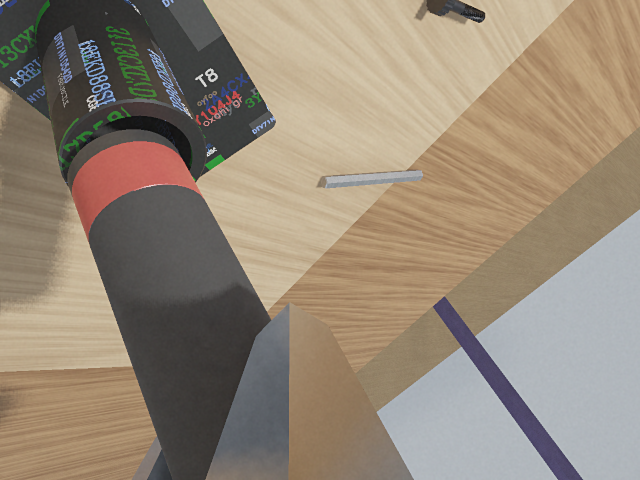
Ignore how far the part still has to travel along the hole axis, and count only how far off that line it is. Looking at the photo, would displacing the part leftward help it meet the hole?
No
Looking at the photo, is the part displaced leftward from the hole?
Yes
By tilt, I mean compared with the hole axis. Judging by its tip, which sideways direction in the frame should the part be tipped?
Right
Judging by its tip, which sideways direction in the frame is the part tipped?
Left
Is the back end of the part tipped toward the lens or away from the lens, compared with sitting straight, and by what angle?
Away from the lens, 4°
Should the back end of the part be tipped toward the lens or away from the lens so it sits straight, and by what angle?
Toward the lens, 4°
